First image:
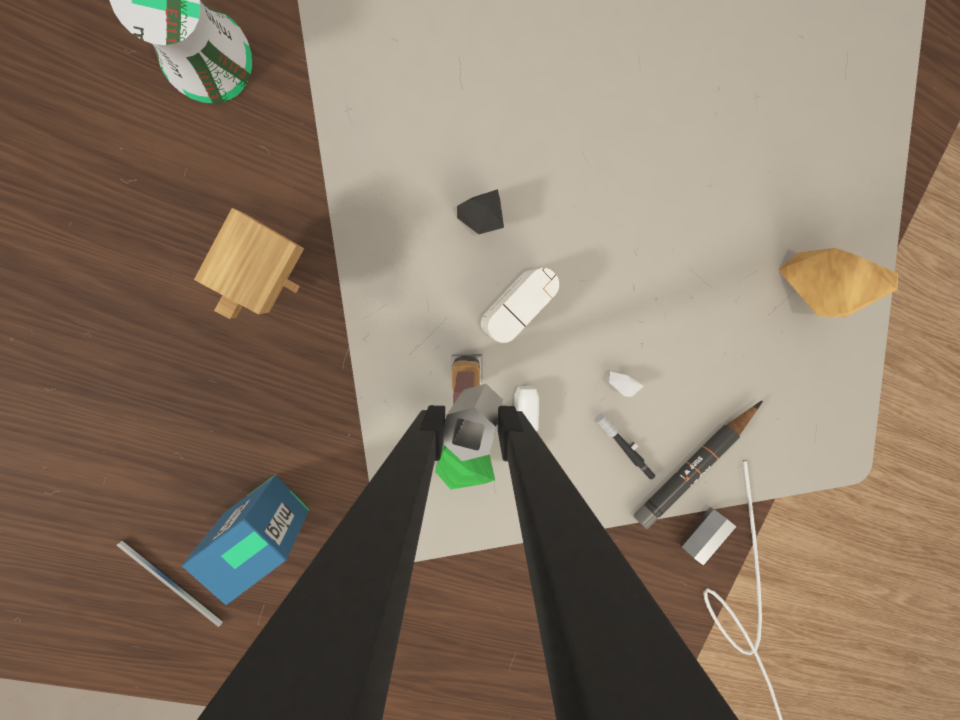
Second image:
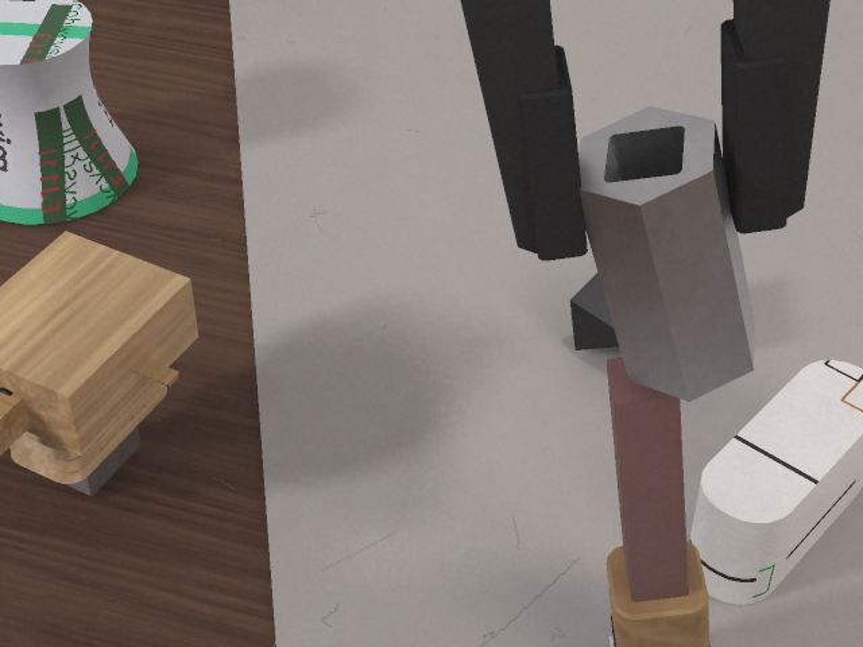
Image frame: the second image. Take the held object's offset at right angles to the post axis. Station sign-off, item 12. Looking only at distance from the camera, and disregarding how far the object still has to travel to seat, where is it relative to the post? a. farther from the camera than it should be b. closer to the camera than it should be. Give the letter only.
a

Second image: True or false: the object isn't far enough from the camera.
False

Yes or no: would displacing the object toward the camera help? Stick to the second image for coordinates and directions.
Yes

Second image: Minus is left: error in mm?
7 mm

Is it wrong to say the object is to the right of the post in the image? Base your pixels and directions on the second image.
No

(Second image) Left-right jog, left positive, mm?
7 mm

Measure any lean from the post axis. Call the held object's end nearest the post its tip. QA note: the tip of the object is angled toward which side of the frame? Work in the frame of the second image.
Right

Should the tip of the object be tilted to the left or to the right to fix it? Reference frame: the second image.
The tip should be tilted to the left.

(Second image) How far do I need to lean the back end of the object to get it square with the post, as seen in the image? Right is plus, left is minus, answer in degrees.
8°

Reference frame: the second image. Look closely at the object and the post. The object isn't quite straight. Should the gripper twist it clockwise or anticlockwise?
anticlockwise

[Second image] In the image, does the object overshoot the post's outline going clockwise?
Yes.
